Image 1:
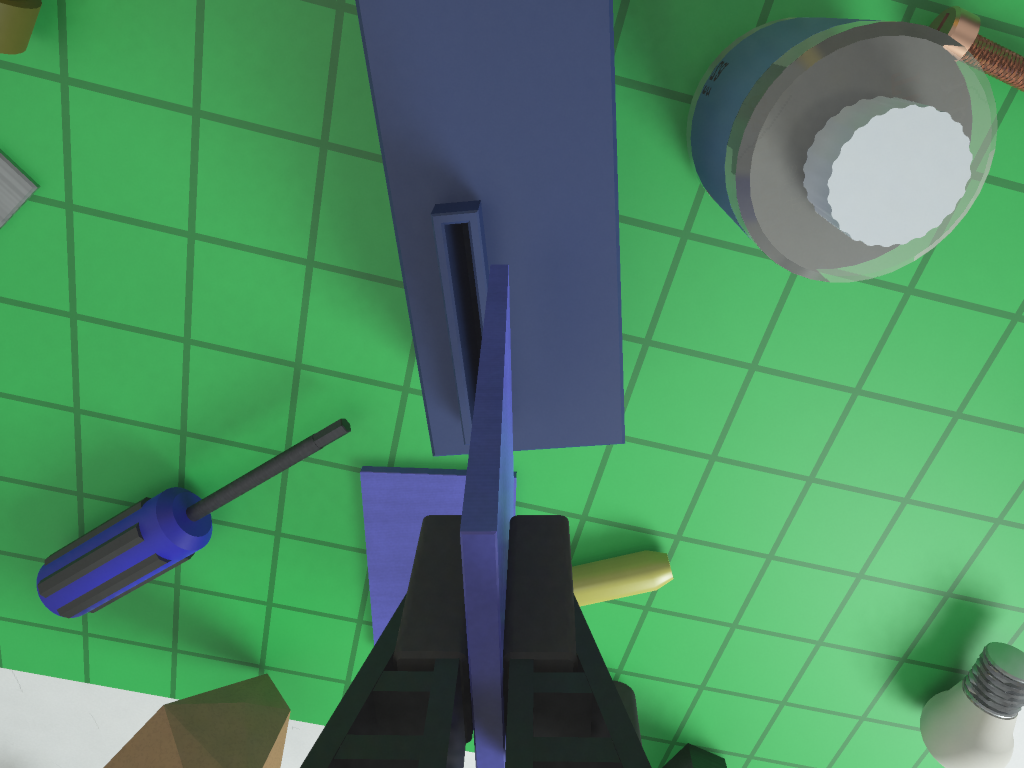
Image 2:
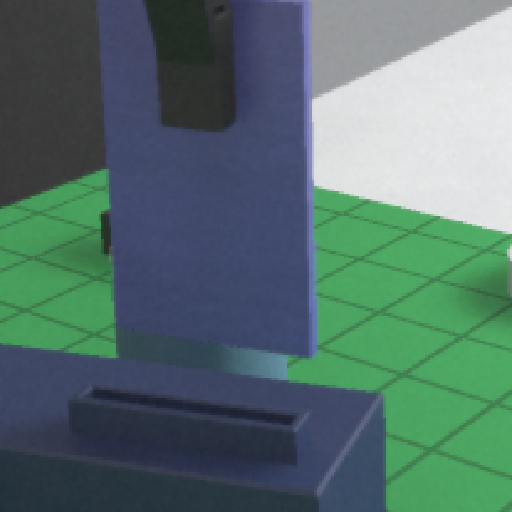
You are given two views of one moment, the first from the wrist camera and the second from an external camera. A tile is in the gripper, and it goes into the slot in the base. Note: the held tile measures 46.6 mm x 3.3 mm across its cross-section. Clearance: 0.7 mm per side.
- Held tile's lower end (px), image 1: (502, 379)
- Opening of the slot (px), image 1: (470, 337)
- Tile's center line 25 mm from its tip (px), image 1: (499, 447)
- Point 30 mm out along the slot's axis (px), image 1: (457, 407)
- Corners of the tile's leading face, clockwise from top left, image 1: (490, 264), (508, 264), (513, 477), (498, 478)
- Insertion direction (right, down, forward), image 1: [0.02, -0.46, 0.89]
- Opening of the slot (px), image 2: (188, 404)
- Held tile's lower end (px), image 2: (215, 340)
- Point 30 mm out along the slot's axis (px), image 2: (180, 274)
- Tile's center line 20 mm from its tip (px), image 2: (211, 253)
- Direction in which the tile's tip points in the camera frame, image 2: [0.01, 0.96, 0.28]
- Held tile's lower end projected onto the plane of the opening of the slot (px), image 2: (217, 392)
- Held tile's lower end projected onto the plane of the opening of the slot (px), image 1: (504, 352)

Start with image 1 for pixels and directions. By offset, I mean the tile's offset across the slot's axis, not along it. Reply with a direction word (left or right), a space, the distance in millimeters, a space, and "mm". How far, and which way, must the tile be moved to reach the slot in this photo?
left 7.6 mm

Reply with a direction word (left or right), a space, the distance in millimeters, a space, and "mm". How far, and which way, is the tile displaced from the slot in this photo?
right 7.6 mm

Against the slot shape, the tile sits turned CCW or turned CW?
CW

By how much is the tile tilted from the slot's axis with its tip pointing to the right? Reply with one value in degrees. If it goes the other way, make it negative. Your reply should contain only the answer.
-1

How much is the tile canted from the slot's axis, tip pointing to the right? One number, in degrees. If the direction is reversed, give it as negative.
-1

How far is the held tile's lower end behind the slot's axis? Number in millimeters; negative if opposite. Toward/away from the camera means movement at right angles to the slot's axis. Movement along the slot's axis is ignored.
2.4

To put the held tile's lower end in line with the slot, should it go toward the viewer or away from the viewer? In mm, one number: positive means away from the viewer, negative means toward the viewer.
-2.4

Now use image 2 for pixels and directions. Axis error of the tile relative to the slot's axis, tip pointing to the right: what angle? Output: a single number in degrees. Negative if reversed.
0
